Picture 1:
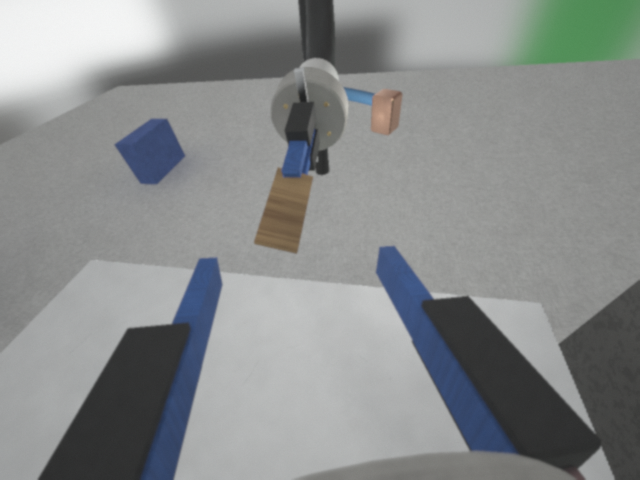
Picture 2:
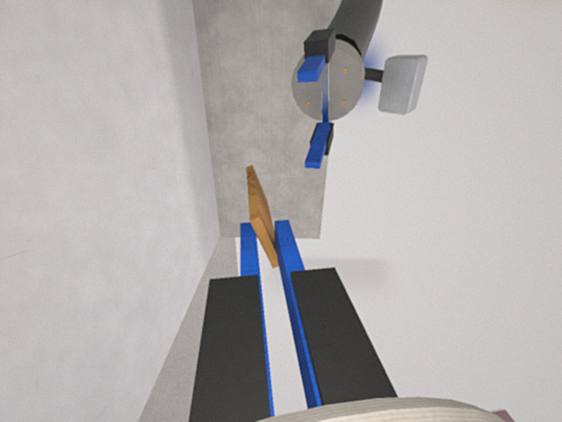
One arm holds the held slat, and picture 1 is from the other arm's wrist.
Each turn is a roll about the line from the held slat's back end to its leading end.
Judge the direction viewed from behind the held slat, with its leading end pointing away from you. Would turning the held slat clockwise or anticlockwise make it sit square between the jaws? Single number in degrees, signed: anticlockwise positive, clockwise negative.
-19.6

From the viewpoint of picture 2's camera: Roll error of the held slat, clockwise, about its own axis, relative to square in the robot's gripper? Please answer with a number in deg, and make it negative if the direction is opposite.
-19.6

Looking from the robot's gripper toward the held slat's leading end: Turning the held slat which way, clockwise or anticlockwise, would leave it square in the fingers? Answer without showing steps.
clockwise
